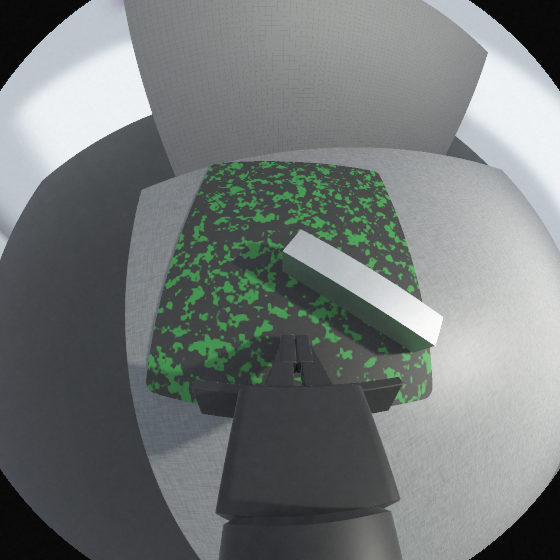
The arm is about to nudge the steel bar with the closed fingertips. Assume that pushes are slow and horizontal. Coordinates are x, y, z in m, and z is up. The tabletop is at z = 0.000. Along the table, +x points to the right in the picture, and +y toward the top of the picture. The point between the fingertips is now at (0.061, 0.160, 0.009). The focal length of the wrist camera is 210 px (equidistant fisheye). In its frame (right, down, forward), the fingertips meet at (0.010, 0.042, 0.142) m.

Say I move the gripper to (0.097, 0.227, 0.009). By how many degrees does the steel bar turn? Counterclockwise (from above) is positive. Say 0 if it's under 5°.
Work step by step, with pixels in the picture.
The push goes from (294, 340) to (333, 258).
In the picture, it goes mostly up.
The center of mass is at (363, 293).
The push's line passes left of the center of mass.
Pushing up, left of the center of mass, turns it clockwise.
Answer: -30

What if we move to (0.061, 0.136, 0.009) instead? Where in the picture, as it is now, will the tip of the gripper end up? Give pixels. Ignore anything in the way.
(295, 373)
